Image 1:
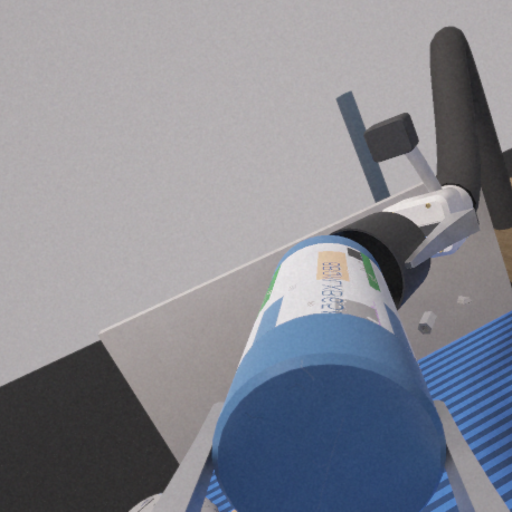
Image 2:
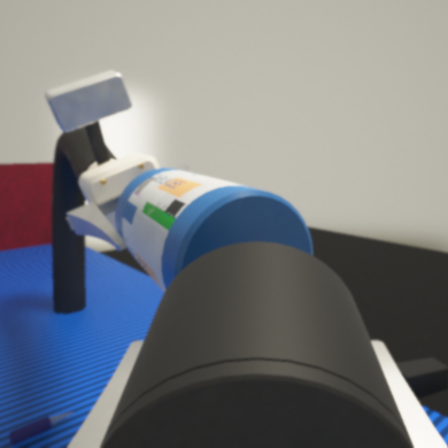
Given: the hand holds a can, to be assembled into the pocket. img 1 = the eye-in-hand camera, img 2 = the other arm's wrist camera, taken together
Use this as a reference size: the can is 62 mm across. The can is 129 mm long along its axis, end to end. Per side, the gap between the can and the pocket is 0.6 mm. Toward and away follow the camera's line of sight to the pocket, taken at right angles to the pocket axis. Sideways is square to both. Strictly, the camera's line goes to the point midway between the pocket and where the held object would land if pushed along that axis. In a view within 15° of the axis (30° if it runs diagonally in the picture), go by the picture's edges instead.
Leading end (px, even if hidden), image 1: (328, 288)
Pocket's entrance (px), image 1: (355, 278)
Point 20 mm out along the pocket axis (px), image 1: (340, 289)
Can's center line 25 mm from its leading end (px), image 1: (328, 305)
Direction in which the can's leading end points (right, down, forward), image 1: [-0.01, -0.25, 0.97]
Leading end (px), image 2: (251, 268)
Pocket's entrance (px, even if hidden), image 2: (257, 337)
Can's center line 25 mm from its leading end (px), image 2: (226, 252)
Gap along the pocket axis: 36.0 mm
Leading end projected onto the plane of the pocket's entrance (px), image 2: (250, 320)
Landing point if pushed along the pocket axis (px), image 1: (355, 268)
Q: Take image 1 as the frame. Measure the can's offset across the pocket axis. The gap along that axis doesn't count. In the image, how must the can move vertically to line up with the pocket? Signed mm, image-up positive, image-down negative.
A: -5.0 mm
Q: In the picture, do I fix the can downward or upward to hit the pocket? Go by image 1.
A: Fix it downward in the picture.
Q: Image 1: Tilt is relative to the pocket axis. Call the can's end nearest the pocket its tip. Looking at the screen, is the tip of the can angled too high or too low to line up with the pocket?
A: Too high
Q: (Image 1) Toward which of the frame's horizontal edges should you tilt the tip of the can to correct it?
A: Toward the bottom edge
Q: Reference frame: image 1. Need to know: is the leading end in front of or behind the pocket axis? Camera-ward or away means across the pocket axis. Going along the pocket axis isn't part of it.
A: In front
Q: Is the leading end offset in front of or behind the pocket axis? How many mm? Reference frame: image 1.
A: 4.5 mm in front
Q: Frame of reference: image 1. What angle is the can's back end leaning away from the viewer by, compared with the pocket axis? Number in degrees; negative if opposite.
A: -23.7
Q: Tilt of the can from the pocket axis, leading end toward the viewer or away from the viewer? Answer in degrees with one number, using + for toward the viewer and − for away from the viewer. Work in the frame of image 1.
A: -23.7
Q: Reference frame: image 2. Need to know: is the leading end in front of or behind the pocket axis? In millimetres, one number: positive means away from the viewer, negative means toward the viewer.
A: -6.3
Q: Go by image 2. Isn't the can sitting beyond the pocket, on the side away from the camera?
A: No
